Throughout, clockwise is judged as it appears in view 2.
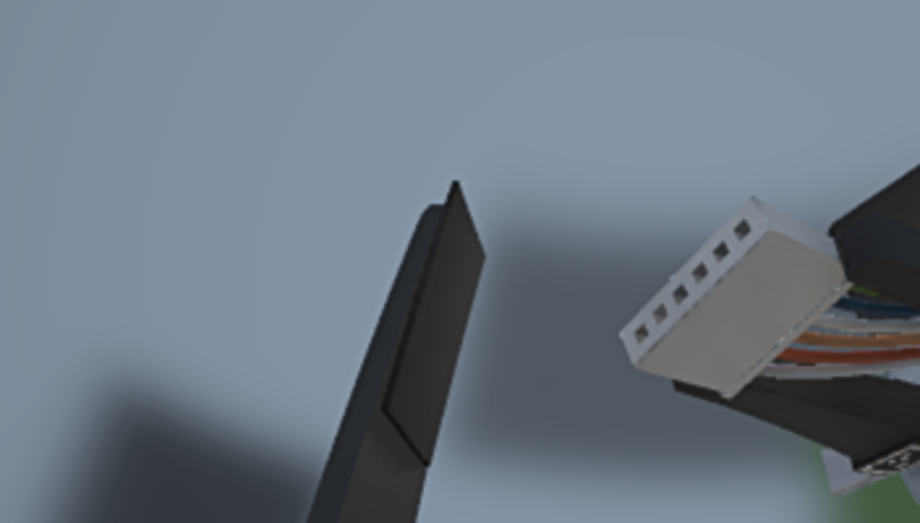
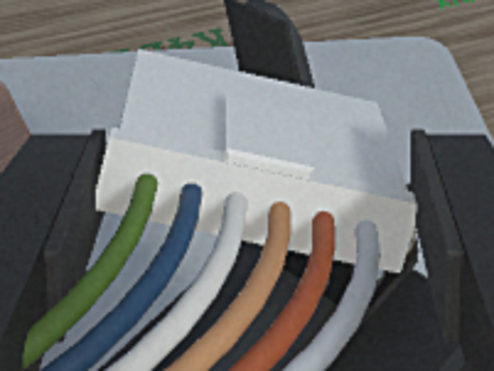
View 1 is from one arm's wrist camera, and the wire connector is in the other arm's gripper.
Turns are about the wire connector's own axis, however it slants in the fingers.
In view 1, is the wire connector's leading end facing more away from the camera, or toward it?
Toward

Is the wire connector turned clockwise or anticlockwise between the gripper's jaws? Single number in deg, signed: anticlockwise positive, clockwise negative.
-15
